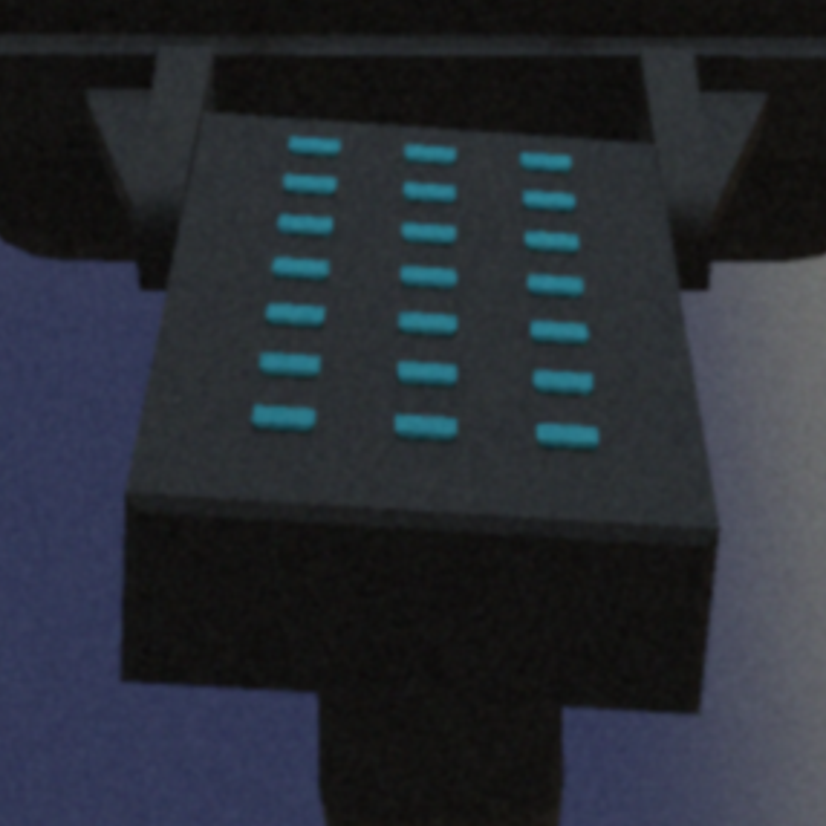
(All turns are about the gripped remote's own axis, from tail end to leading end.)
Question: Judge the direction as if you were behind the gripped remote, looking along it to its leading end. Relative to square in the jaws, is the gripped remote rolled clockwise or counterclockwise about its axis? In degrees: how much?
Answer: counterclockwise, 4°
